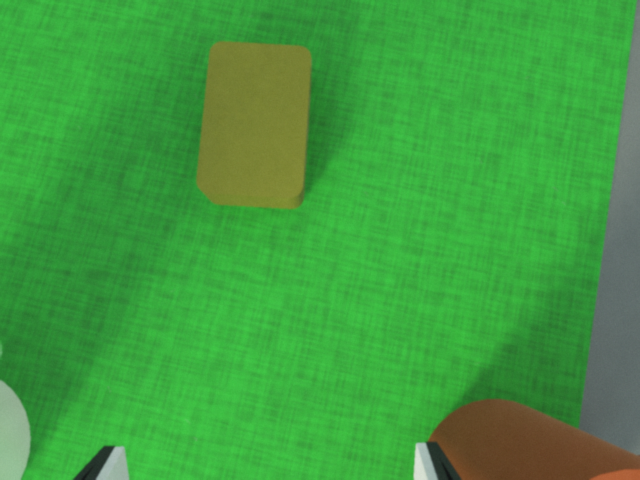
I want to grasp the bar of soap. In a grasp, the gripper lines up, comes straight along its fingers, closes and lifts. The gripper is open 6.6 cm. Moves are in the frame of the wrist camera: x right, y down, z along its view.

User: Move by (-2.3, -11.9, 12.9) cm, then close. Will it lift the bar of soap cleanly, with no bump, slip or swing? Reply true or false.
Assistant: true

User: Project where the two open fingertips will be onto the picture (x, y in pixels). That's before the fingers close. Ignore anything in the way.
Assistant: (190, 108) and (318, 108)

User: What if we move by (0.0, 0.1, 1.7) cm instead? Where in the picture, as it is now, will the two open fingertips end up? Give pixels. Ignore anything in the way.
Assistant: (155, 433) and (401, 430)

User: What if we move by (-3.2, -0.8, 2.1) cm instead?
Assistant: (42, 395) and (282, 392)

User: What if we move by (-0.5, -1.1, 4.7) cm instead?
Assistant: (173, 361) and (371, 359)

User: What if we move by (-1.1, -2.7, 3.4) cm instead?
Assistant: (139, 320) and (356, 318)

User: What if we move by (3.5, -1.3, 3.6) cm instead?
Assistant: (291, 363) and (503, 360)

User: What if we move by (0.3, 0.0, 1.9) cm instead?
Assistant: (168, 428) and (410, 425)

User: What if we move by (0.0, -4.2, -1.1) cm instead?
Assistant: (104, 285) and (425, 283)
